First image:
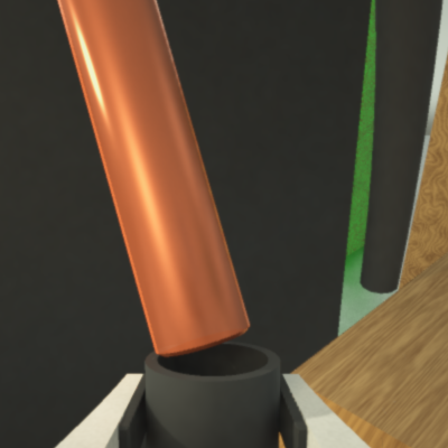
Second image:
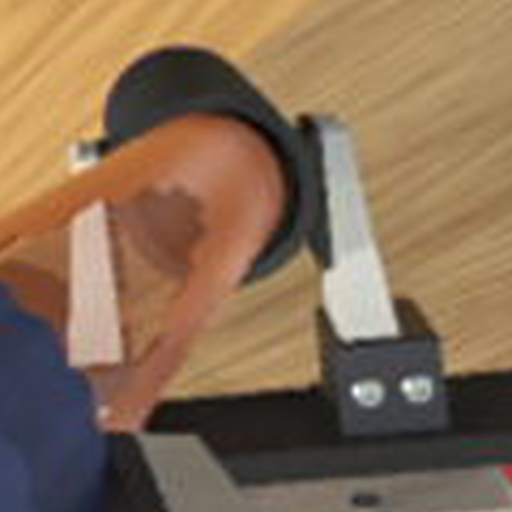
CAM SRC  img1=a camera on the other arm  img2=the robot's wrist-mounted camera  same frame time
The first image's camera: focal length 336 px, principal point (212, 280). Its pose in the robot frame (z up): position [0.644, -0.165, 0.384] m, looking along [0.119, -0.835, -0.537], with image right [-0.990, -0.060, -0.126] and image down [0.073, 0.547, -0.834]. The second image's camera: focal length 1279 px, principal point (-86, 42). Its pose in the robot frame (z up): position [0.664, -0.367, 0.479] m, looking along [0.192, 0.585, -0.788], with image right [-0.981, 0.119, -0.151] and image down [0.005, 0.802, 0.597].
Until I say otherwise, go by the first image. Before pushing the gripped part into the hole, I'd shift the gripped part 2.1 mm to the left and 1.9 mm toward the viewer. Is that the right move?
Not yet. That move goes the wrong way. Tilt the gripped part's tail end 16° to the right and 6° toward the viewer, pivoting on its leading end. Shift the gripped part 2.1 mm to the right and 1.9 mm toward the viewer. Then guide it straight in.

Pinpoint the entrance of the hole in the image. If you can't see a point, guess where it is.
(212, 357)

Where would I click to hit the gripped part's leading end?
(204, 341)

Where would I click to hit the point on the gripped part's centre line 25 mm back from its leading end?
(176, 244)

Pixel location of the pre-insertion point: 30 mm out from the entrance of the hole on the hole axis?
(212, 232)

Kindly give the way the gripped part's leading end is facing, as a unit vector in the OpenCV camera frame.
[0.27, 0.96, -0.03]

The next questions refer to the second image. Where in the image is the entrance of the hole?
(217, 192)

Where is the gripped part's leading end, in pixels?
(205, 188)

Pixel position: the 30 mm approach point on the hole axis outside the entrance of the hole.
(244, 245)

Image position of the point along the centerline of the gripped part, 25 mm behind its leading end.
(173, 217)

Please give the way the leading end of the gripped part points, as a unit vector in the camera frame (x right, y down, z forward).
[0.39, -0.06, 0.92]

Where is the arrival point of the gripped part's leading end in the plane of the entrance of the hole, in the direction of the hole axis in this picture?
(203, 183)

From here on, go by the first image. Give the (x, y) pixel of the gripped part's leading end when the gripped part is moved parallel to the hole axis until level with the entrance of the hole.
(204, 354)
